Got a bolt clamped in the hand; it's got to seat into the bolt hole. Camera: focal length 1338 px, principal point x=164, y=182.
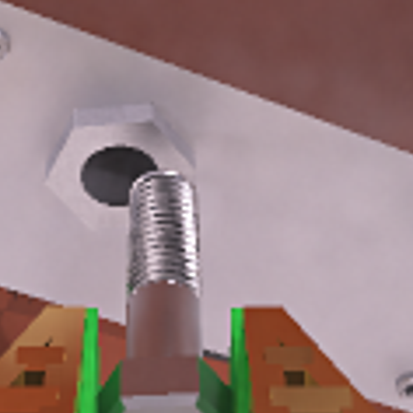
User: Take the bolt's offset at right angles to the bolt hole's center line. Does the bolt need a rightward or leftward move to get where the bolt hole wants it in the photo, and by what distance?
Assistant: Leftward, 5 mm
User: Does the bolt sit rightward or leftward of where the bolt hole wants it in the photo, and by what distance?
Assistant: Rightward, 5 mm
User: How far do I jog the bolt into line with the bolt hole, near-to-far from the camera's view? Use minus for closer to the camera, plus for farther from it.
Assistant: +2 mm
